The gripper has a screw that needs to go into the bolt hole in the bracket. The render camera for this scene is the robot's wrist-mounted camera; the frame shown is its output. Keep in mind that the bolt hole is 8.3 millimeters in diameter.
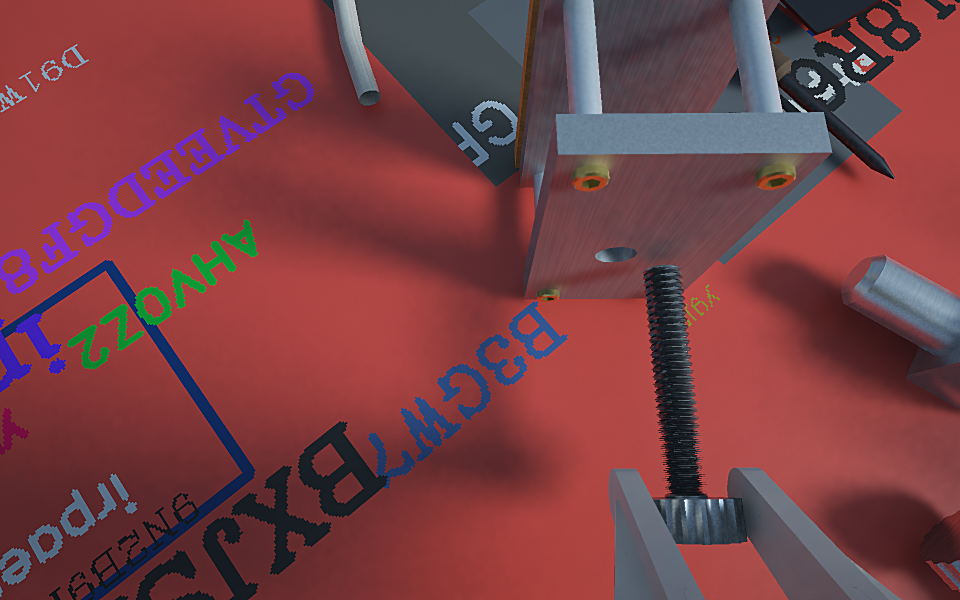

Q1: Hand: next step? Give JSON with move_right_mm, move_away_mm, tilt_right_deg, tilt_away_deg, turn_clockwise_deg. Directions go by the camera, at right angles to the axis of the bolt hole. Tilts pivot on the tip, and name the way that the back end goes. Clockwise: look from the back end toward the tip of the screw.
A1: {"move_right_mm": -8.8, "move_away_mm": -6.3, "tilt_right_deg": 0, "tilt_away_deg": 0, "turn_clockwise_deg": 0}
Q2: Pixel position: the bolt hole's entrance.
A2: (615, 254)
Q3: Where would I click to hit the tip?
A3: (661, 270)
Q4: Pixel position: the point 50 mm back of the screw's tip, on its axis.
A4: (689, 527)
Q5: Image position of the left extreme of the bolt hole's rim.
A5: (595, 257)
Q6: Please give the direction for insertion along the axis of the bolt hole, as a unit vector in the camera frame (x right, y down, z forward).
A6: [-0.01, -0.95, 0.30]
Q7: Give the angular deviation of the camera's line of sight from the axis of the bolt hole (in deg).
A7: 69°
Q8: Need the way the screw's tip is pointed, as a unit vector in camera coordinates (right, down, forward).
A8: [-0.01, -0.95, 0.30]
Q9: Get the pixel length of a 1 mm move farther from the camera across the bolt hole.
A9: 1.8
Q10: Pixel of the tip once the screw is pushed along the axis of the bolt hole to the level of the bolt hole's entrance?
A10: (660, 260)
